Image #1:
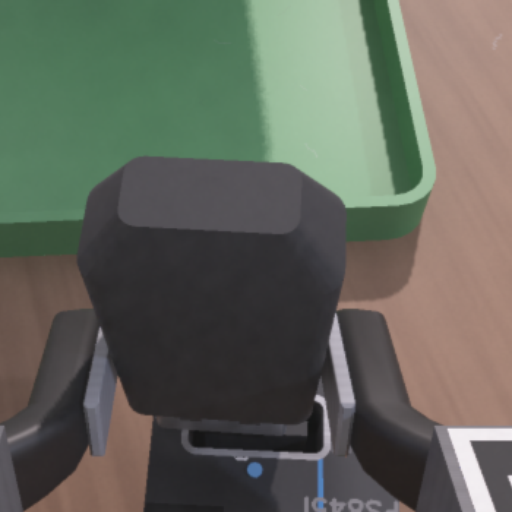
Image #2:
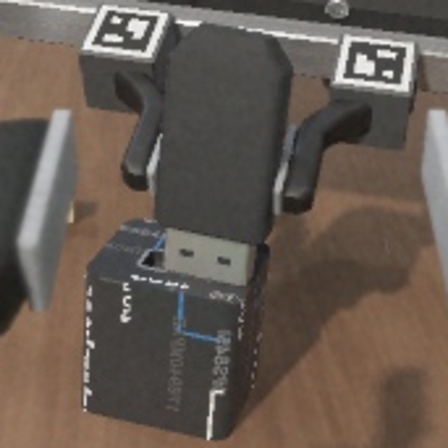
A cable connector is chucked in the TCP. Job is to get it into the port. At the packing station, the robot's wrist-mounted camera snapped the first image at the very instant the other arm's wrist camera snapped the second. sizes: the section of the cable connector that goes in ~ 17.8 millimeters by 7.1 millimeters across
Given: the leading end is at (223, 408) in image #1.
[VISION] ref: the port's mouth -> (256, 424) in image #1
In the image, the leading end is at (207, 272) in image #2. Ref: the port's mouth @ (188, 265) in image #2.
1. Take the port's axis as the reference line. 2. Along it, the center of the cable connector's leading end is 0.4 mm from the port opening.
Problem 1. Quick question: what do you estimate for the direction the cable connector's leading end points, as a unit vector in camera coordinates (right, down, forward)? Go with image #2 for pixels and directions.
[-0.11, 0.94, 0.33]
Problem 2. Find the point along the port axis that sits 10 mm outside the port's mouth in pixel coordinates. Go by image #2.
(191, 222)
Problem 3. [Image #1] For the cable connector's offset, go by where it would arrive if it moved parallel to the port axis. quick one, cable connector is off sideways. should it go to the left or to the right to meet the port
to the right
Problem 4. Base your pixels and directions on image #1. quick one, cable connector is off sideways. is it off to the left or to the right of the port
to the left
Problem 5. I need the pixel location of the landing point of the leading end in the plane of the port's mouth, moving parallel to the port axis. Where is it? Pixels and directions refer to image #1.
(223, 409)
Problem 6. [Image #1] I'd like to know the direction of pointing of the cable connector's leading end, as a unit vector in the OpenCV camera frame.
[0.02, 0.41, 0.91]
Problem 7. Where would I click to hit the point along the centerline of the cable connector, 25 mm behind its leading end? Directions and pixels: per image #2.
(220, 157)
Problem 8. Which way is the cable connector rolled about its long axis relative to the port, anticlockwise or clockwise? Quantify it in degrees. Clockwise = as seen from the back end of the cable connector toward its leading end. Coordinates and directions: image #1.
clockwise, 1.4 degrees
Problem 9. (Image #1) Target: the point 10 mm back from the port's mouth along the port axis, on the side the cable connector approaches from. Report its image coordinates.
(258, 394)
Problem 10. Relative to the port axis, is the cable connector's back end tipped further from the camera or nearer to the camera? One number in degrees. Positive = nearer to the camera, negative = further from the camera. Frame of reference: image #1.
3.1
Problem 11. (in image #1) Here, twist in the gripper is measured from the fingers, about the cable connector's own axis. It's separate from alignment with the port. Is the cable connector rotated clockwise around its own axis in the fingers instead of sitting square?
yes
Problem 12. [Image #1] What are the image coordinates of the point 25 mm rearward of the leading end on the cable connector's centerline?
(218, 329)
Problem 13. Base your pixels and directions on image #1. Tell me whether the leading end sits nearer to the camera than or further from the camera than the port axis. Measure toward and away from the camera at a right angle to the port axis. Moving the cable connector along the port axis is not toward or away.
further
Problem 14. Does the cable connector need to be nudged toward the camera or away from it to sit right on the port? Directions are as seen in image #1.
Toward it
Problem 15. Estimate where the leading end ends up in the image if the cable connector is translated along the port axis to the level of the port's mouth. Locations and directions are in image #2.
(207, 273)
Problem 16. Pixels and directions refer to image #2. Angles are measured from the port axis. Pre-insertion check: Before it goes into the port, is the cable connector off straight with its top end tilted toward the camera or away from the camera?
Its top end is tilted 2.8° away from the camera.
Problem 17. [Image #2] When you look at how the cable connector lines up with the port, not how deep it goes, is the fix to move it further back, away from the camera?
Yes
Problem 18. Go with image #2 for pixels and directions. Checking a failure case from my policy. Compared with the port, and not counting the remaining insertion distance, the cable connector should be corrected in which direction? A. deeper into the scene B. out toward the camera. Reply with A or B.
A
